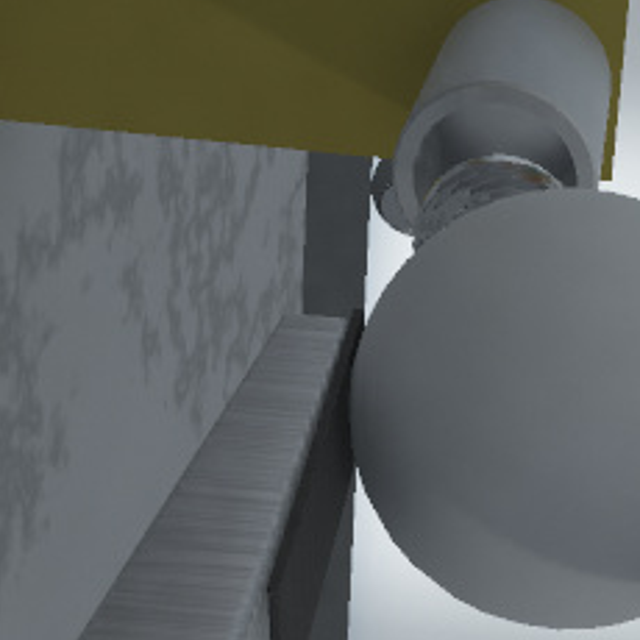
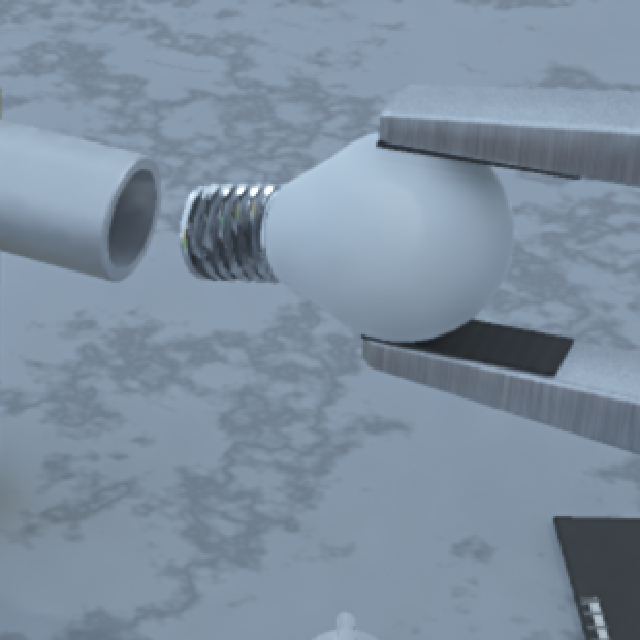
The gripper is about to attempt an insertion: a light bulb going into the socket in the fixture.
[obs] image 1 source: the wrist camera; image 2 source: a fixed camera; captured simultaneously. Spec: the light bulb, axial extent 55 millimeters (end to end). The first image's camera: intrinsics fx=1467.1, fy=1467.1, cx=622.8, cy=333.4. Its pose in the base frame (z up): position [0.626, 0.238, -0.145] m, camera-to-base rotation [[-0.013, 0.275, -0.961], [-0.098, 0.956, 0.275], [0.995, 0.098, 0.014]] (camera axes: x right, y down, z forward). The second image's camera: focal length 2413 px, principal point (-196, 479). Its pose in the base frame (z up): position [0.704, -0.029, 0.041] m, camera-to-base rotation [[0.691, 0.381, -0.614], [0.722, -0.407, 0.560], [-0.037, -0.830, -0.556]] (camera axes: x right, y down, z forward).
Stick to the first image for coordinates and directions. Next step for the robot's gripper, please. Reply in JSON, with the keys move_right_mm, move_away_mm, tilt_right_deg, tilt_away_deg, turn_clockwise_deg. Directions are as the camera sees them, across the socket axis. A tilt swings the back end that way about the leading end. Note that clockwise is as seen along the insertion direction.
{"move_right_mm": -1.3, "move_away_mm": 0.8, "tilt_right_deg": -14, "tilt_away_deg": 6, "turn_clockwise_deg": 0}
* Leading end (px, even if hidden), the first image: (494, 230)
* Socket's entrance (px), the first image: (494, 181)
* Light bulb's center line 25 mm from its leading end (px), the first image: (540, 337)
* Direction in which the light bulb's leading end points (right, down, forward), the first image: [-0.24, -0.43, 0.87]
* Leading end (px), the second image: (203, 232)
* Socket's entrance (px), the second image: (132, 219)
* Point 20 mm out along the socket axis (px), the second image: (237, 247)
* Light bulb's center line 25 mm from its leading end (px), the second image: (334, 234)
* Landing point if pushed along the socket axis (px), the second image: (131, 213)
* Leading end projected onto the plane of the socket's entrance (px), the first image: (508, 178)
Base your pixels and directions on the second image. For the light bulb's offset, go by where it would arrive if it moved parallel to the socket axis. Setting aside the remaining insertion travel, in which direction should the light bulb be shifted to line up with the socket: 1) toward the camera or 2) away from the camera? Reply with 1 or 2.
2
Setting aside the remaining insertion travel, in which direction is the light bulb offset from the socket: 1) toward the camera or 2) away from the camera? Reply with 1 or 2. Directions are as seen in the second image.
1
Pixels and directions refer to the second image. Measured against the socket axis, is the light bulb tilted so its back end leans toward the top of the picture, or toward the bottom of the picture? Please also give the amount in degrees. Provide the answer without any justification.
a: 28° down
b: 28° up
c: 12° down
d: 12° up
d
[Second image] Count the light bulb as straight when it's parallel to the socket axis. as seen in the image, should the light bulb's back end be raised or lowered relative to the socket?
it should be lowered.
